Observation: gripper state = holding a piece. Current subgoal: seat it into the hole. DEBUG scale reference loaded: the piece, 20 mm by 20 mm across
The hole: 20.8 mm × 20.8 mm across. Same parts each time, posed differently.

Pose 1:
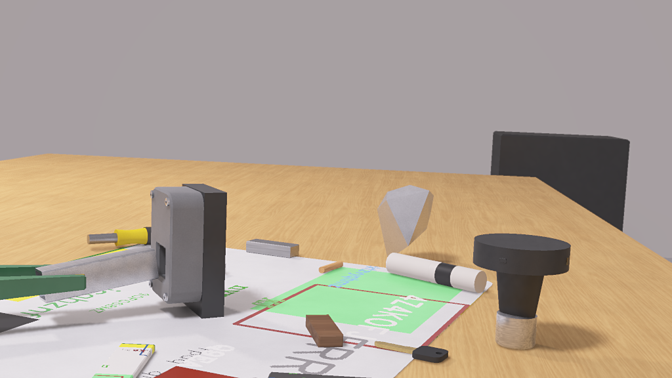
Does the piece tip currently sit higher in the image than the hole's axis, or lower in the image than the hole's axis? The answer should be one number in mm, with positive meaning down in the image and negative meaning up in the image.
-0.8
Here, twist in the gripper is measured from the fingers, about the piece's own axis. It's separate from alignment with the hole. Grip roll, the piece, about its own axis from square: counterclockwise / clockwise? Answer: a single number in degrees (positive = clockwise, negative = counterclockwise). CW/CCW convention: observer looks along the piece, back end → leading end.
-4
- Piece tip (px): [151, 262]
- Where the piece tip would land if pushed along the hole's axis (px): [159, 261]

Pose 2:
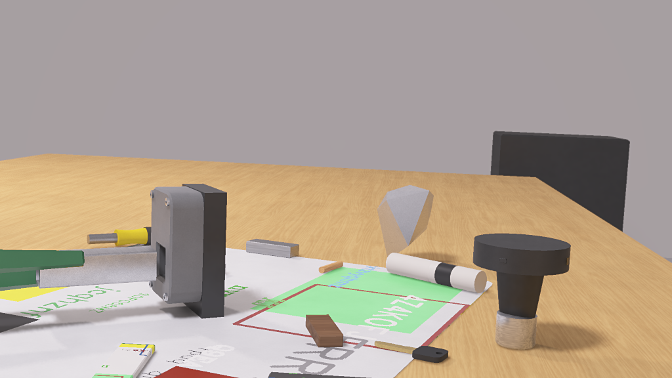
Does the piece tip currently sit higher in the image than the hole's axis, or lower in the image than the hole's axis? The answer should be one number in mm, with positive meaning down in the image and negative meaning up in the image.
-0.1
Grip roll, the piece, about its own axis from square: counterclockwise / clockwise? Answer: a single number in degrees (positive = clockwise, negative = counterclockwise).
29
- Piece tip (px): [152, 263]
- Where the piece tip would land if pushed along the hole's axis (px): [160, 262]

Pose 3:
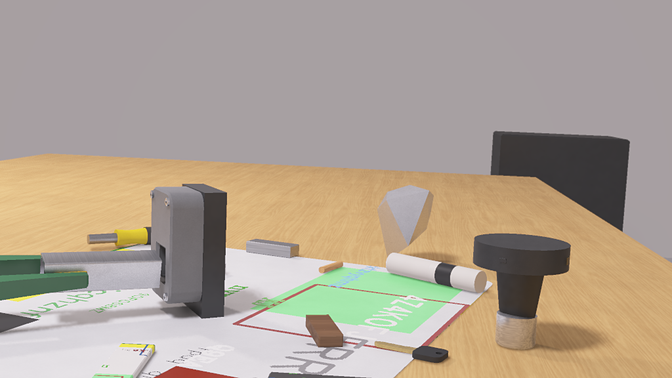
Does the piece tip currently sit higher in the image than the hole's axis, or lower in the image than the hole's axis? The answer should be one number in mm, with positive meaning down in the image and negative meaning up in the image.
3.8
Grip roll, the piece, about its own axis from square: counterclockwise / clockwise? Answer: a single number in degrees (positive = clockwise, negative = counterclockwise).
0
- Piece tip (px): [156, 268]
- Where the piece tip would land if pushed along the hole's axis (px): [161, 268]

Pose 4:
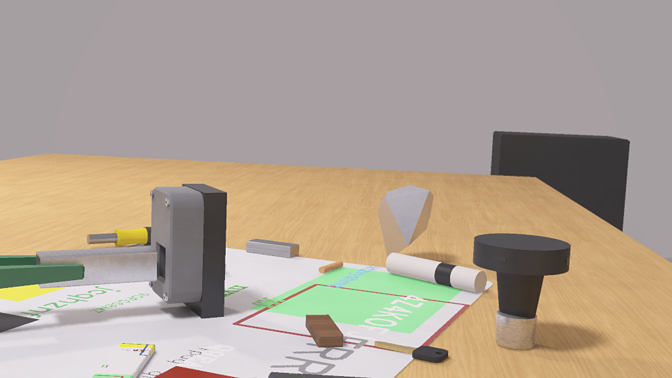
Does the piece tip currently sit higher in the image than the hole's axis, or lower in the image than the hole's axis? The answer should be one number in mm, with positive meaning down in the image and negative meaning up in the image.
0.0
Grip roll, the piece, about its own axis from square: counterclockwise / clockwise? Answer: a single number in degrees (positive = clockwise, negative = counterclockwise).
0
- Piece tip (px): [153, 263]
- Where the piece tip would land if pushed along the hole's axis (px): [160, 262]

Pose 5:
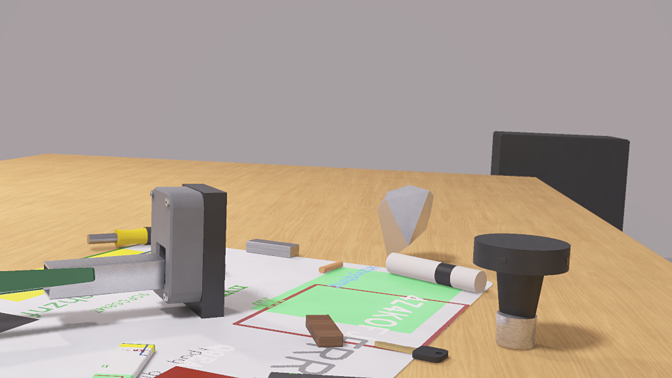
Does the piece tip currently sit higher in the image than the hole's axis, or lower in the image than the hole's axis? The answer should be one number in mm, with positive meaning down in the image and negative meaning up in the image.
5.1
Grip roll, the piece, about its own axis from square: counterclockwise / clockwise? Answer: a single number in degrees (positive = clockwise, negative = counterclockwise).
19
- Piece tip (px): [159, 270]
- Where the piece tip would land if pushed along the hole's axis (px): [160, 270]

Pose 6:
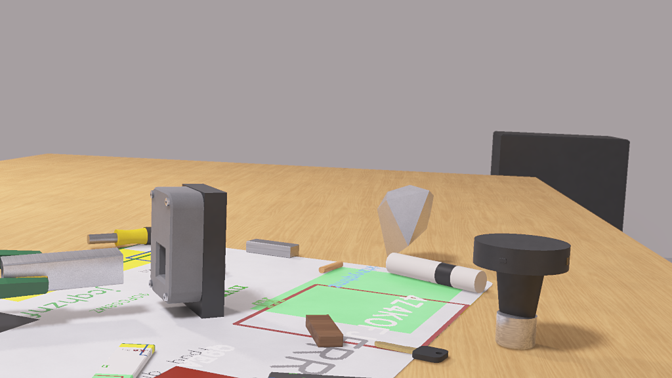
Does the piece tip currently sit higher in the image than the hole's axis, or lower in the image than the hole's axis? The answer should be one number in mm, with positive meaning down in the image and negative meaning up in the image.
0.3
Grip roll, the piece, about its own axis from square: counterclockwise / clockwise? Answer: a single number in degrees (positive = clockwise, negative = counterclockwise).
-16
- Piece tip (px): [120, 265]
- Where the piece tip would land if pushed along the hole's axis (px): [158, 263]

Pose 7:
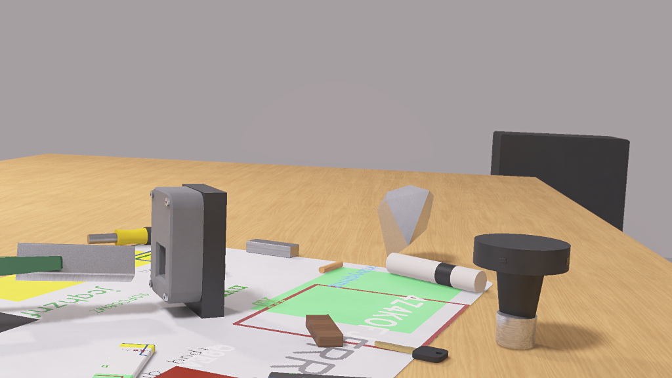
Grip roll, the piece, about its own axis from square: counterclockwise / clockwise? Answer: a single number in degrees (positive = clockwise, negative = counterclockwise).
-16
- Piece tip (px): [132, 264]
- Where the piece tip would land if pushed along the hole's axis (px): [157, 262]

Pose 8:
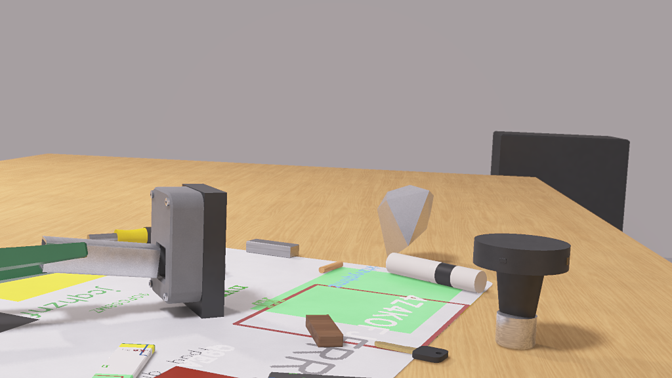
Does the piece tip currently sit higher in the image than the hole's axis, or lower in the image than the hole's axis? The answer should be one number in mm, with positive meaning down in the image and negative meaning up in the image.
-1.6
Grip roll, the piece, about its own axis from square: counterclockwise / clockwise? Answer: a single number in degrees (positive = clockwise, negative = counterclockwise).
24
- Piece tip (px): [154, 260]
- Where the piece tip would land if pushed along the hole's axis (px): [158, 260]
